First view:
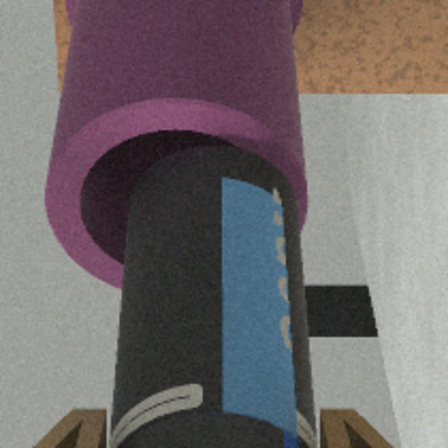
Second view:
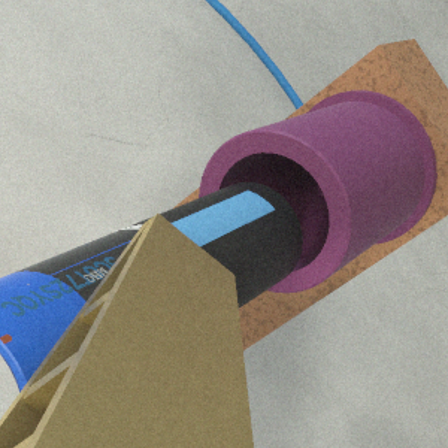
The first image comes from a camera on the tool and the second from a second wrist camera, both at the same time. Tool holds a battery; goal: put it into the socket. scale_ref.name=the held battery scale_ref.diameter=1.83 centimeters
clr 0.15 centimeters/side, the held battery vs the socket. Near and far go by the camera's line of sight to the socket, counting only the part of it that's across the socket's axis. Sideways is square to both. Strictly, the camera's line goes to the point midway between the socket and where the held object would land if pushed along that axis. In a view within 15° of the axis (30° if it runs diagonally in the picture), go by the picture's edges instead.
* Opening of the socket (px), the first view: (176, 206)
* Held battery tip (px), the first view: (213, 209)
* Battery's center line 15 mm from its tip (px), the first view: (213, 320)
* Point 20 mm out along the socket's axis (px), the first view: (171, 356)
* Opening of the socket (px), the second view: (272, 214)
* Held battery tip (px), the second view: (255, 233)
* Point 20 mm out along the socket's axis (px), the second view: (210, 245)
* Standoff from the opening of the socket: 2 mm
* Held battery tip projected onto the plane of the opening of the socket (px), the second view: (259, 231)
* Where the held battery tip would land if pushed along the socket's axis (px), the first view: (213, 198)
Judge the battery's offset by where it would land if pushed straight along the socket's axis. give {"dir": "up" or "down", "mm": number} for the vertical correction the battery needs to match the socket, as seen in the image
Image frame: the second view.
{"dir": "up", "mm": 2}
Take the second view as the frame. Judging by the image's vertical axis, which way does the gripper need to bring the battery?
Up
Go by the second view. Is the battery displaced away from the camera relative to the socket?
Yes
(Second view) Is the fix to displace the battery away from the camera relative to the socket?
No
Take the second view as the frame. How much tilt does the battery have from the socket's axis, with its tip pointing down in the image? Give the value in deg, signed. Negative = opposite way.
0
